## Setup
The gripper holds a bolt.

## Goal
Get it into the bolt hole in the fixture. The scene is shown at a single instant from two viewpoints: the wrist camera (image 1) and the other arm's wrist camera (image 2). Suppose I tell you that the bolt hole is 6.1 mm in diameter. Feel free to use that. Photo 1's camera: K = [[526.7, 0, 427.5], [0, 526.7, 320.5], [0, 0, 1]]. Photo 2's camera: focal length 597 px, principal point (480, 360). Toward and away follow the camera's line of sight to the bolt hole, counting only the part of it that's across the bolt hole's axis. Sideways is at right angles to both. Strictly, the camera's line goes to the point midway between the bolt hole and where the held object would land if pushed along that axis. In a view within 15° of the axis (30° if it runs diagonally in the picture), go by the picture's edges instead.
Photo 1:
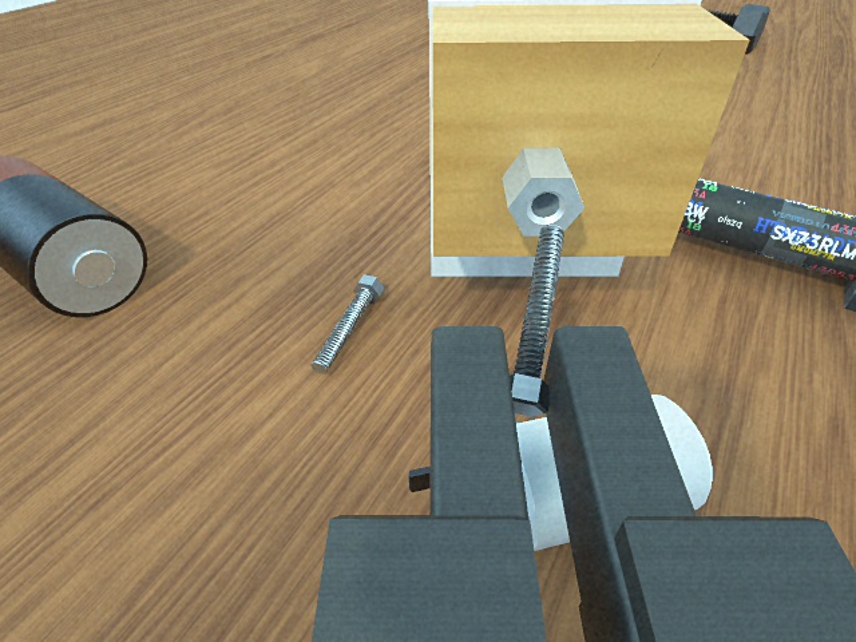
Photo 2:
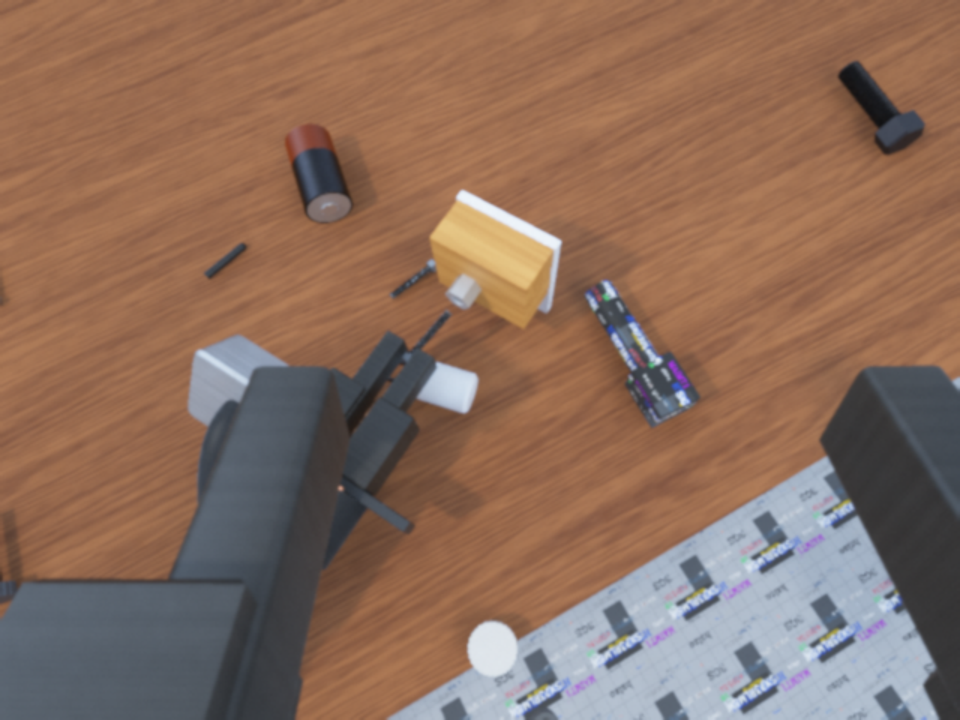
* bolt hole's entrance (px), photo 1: (546, 208)
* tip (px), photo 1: (552, 231)
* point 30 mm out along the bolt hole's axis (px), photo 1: (573, 301)
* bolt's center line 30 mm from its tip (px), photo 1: (528, 368)
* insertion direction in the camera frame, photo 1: [0.01, -0.69, 0.73]
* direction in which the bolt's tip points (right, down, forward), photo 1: [0.24, -0.88, 0.40]
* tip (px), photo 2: (449, 312)
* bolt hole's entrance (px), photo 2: (457, 300)
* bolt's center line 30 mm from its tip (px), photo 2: (414, 351)
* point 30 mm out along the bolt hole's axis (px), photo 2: (427, 342)
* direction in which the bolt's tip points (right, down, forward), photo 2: [0.67, -0.73, -0.15]
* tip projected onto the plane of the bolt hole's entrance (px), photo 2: (457, 301)
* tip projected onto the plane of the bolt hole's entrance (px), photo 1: (546, 209)

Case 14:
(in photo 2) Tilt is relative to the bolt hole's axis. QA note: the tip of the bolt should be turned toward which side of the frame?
Left

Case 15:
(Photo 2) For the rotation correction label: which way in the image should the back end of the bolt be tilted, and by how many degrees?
Right, 6°

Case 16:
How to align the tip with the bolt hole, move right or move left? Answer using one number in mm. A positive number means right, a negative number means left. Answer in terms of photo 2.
0

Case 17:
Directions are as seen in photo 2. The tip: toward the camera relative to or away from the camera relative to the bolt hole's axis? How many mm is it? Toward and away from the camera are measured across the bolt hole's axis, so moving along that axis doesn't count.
0 mm

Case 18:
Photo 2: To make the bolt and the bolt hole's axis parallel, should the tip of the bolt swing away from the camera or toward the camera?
away

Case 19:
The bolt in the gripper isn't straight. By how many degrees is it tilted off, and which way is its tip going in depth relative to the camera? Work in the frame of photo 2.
25°, tip toward the camera
